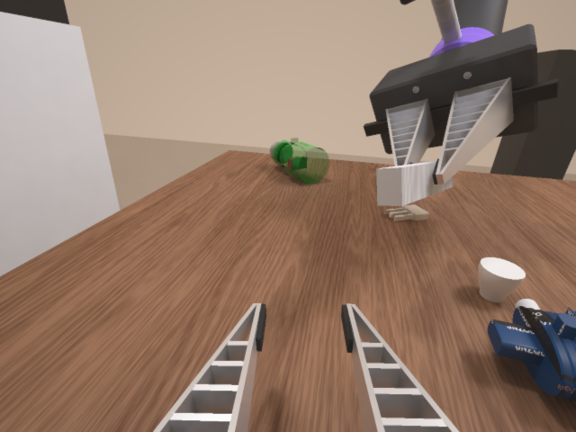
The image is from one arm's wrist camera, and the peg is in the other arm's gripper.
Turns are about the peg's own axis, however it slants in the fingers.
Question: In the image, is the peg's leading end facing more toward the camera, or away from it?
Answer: Toward
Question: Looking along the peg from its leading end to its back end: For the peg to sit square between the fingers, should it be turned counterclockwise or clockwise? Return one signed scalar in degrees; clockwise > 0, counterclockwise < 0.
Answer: -4
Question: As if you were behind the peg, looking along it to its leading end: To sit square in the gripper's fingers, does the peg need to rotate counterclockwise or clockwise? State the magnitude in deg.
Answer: Clockwise, 4°
